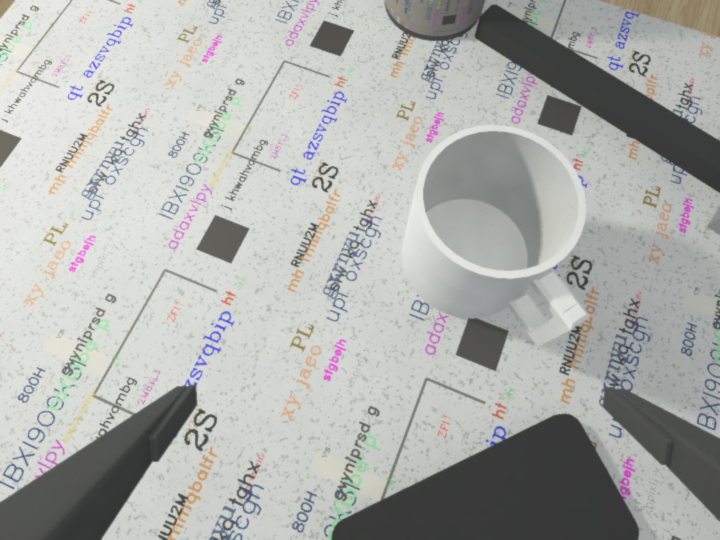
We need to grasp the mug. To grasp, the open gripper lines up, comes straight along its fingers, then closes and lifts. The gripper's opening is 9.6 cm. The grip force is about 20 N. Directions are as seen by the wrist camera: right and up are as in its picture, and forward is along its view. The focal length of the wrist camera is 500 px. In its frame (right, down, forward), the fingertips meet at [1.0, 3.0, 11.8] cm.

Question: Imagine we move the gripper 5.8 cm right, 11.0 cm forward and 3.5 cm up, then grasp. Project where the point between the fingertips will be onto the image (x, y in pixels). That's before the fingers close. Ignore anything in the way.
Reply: [508, 259]

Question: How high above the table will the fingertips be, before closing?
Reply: 7.7 cm

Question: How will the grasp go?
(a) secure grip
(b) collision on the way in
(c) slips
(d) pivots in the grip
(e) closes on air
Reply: c

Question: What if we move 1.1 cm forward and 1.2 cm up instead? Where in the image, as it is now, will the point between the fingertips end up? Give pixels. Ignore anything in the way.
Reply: [396, 338]

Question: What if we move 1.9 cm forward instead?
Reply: [394, 377]
